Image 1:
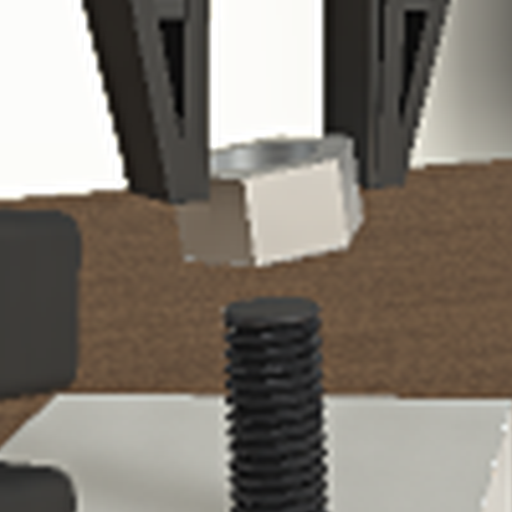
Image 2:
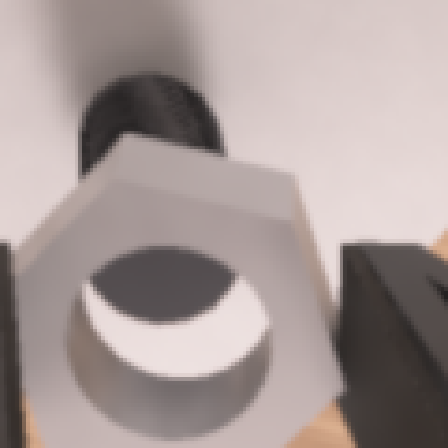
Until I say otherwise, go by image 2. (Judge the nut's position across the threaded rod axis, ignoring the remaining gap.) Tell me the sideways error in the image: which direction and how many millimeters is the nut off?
Right, 0.8 mm
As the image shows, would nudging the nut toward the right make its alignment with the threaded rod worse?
Yes
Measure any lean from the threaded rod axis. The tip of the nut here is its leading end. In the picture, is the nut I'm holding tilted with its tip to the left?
No
